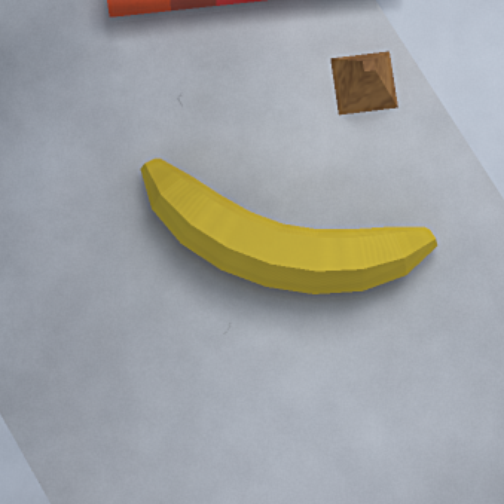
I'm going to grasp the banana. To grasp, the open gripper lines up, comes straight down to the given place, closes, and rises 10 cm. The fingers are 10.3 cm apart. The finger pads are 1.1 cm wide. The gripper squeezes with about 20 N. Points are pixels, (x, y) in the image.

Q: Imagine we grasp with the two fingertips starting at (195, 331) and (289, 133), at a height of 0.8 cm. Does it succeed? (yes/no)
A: yes
